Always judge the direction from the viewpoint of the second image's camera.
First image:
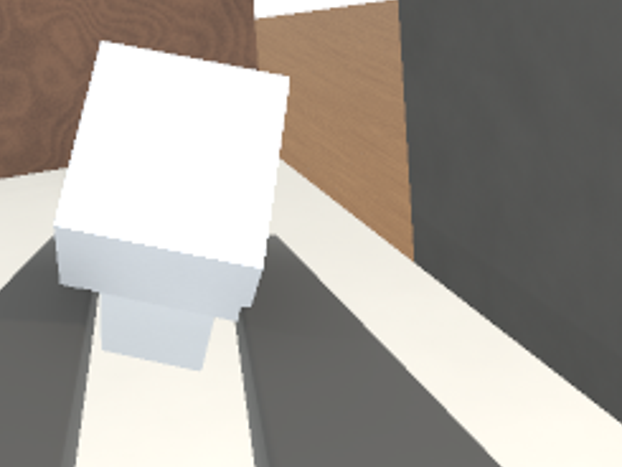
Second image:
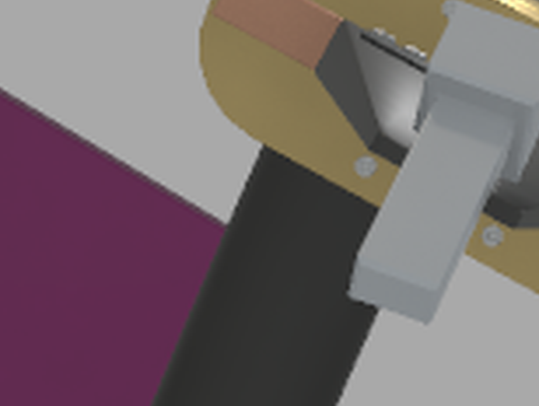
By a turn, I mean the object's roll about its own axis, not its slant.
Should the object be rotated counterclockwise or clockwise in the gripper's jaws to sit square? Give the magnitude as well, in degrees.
11° clockwise
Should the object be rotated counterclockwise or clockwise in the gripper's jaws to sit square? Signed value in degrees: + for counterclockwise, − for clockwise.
-11
